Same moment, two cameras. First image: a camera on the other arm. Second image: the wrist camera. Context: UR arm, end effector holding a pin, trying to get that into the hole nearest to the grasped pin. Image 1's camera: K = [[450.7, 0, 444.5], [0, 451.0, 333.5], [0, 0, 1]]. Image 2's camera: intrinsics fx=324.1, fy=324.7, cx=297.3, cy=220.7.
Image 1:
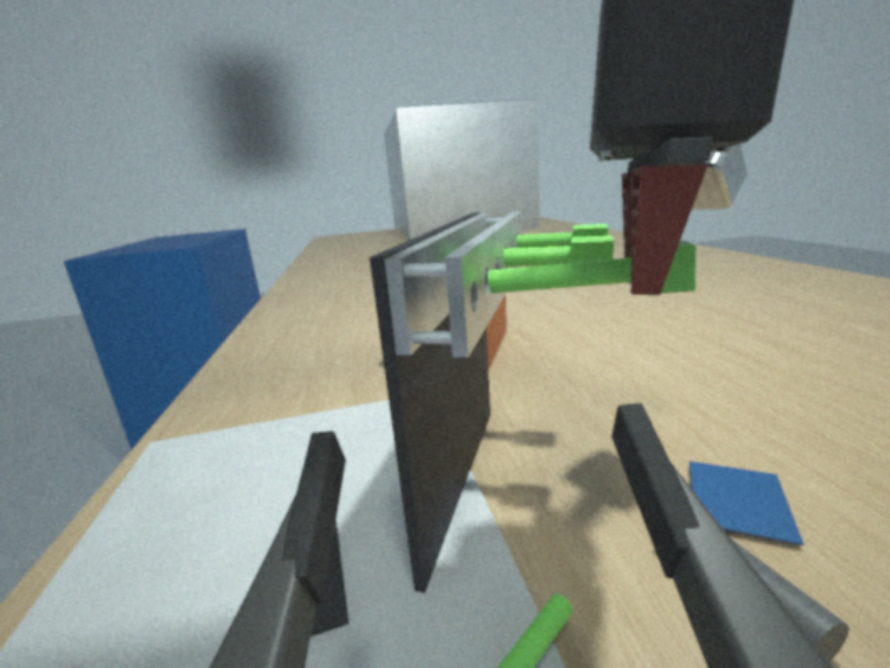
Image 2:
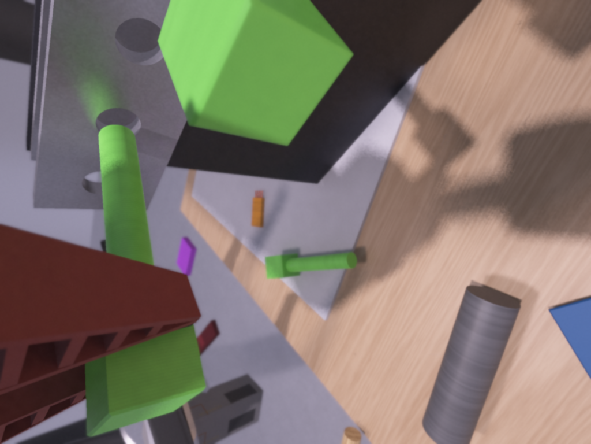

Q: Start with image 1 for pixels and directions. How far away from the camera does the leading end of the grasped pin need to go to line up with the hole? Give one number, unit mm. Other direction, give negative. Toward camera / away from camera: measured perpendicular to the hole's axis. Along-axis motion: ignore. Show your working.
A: Image 1: tip at (490, 282), hole at (487, 280)
Image 2: tip at (117, 137), hole at (118, 124)
Let g be the gap along the axis, d the offset away from image 1's camera, and s the offset downward in image 1
s ≈ 0.7 mm
In image 1 it looks 1.6 mm out along the axis: 0.98 g + 0.19 d = 1.6
In image 2 it looks 3.9 mm out along the axis: 0.65 g - 0.63 d + 0.42 s = 3.9
Solving: g = 2.3 mm, d = -3.4 mm
Answer: 3.4
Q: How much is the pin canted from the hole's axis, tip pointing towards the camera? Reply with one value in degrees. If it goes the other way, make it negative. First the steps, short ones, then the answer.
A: If it were straight, the pin would be seen about 79° from end-on
It's seen about 78° from end-on
Its rear end leans 79 - 78 = 1° towards the camera, so its tip points away from the camera
Answer: -1
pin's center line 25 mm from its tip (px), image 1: (548, 277)
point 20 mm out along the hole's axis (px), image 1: (532, 280)
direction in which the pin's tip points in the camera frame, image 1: [-0.95, 0.05, 0.31]
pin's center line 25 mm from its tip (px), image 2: (124, 199)
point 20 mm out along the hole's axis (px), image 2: (129, 172)
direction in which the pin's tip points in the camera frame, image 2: [-0.34, -0.81, 0.48]
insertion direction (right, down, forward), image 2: [-0.40, -0.81, 0.44]
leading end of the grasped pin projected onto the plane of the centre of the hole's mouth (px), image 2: (116, 132)
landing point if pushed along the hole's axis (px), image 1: (485, 282)
